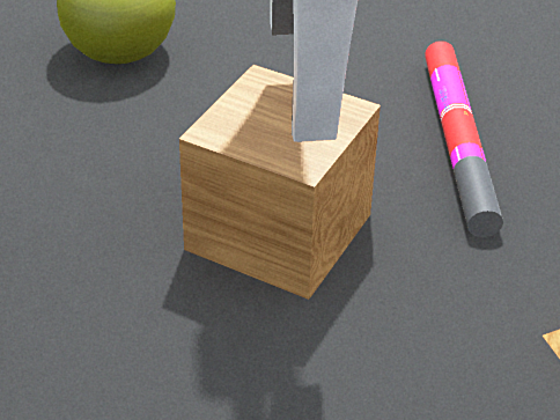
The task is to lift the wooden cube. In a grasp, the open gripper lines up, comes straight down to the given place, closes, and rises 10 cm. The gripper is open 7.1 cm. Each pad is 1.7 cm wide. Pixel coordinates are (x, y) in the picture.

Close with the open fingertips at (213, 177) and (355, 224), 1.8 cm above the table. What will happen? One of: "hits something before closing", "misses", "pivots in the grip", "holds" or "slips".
holds
